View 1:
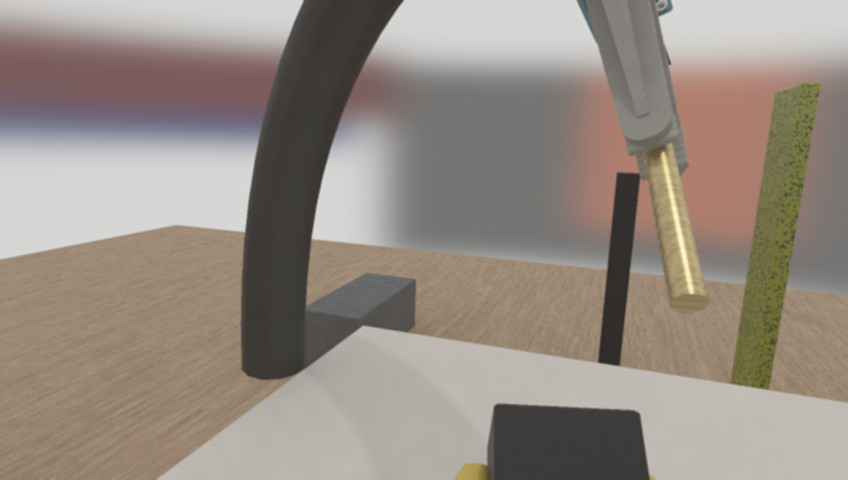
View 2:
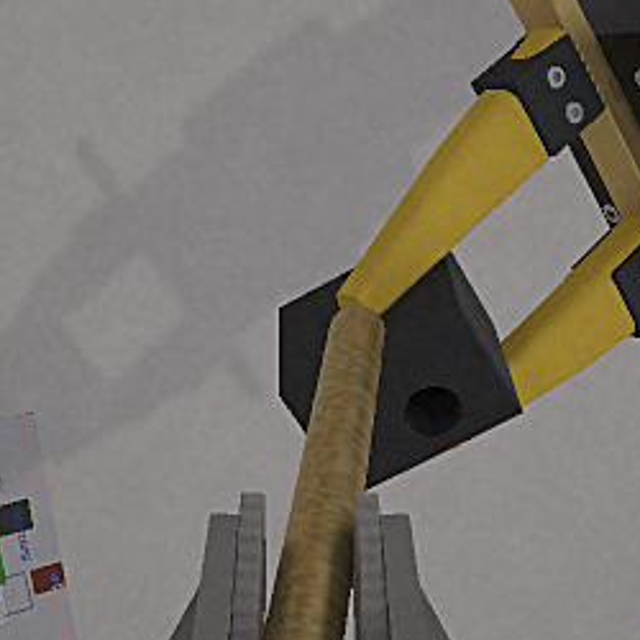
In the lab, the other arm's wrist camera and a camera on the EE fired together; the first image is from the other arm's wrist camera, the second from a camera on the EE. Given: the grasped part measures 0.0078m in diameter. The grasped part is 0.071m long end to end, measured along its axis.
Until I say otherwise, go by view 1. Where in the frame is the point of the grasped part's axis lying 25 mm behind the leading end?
(671, 218)

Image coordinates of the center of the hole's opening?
(535, 423)

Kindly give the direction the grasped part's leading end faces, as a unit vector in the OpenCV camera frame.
[-0.14, 0.77, -0.63]

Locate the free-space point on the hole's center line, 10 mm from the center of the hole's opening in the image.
(533, 374)

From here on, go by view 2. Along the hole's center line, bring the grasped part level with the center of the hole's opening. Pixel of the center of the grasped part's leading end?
(348, 253)

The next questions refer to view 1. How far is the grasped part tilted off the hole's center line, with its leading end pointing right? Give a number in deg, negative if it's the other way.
-2

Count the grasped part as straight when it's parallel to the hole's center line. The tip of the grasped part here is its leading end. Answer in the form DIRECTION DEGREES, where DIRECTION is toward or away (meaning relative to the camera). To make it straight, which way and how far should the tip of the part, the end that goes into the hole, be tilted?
away 7

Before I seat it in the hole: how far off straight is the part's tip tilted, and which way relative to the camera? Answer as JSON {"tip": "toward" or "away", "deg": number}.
{"tip": "toward", "deg": 7}

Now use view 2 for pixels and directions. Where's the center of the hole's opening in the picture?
(433, 412)

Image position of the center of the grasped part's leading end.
(357, 330)

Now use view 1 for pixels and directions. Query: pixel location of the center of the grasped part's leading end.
(688, 303)

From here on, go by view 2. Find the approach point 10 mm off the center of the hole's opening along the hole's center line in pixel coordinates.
(439, 443)

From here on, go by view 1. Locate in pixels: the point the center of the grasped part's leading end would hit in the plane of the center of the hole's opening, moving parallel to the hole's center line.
(717, 430)

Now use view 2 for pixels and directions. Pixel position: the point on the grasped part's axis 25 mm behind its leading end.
(341, 424)

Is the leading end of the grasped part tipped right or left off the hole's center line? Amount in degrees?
8 deg right
